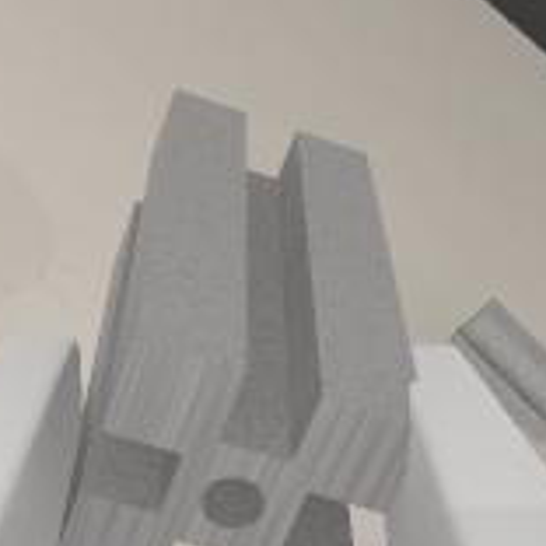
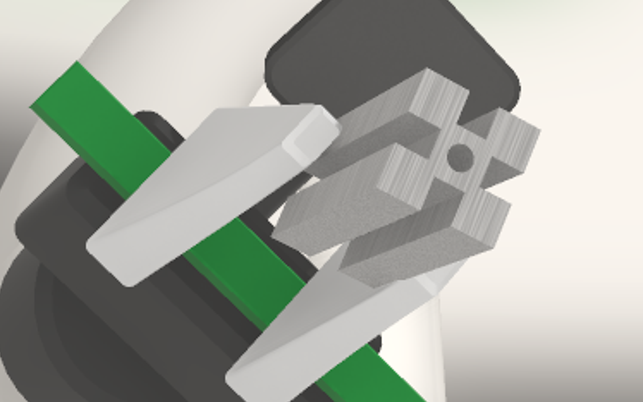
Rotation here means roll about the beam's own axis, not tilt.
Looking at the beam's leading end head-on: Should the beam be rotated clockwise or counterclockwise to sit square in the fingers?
clockwise
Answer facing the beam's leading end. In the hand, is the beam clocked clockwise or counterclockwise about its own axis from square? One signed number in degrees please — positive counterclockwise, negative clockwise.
18
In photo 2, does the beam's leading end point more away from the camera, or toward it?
toward
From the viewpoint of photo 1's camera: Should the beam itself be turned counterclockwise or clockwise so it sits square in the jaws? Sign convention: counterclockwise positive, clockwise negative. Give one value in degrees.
18
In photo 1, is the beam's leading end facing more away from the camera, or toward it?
away
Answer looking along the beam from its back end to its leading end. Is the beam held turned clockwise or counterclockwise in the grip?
clockwise
